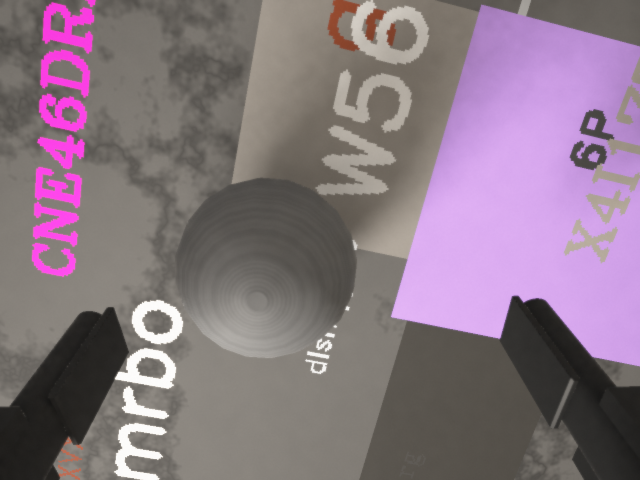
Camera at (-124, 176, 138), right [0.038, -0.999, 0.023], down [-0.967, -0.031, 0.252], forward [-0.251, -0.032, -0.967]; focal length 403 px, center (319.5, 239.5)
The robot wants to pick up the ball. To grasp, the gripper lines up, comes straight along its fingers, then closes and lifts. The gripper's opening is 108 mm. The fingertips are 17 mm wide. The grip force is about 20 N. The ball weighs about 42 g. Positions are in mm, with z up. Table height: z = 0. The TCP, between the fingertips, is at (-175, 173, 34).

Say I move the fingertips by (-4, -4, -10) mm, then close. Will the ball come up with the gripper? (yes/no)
no

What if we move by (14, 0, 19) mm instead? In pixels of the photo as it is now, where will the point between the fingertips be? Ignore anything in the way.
(318, 306)

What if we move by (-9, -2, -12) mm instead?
(320, 332)
